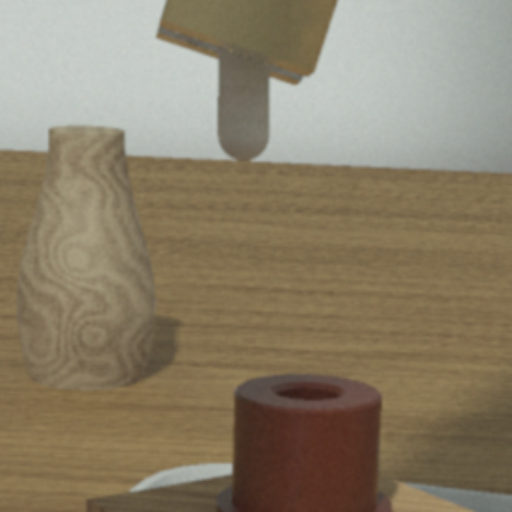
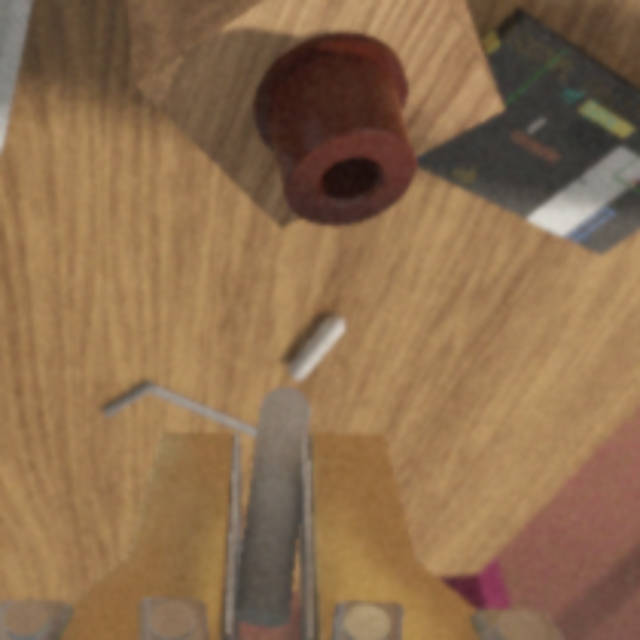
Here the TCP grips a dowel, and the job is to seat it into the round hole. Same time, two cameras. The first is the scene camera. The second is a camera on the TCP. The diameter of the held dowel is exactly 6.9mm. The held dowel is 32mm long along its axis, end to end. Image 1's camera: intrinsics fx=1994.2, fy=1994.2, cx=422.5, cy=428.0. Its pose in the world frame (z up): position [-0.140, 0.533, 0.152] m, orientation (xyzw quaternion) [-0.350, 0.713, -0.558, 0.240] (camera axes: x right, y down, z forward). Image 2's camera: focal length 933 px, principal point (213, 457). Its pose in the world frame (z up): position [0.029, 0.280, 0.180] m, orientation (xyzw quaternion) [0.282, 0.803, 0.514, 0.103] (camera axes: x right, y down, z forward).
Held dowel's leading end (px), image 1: (243, 160)
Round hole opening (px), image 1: (308, 390)
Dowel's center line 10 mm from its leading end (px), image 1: (243, 84)
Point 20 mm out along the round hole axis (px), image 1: (313, 238)
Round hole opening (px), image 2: (350, 182)
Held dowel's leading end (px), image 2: (287, 390)
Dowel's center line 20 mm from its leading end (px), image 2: (272, 524)
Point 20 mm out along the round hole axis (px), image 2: (379, 295)
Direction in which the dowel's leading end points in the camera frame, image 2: [0.13, -0.89, 0.44]
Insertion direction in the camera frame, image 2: [-0.13, -0.88, 0.45]
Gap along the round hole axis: 27.8 mm
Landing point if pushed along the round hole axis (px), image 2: (257, 233)
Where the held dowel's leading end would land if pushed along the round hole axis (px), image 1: (238, 365)
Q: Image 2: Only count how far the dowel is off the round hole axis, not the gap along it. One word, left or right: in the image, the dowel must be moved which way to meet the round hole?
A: right
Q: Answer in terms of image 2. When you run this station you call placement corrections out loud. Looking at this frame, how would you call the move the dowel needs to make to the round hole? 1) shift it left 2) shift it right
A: 2
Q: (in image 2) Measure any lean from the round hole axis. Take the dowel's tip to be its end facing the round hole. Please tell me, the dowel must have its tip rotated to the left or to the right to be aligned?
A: To the left.
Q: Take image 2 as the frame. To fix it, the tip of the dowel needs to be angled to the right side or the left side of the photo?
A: It needs to be angled to the left side.
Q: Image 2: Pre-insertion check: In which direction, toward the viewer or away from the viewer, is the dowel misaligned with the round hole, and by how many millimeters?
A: Away from the viewer, 5.7 mm
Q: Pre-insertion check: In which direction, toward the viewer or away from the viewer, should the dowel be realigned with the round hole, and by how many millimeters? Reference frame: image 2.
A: Toward the viewer, 5.7 mm
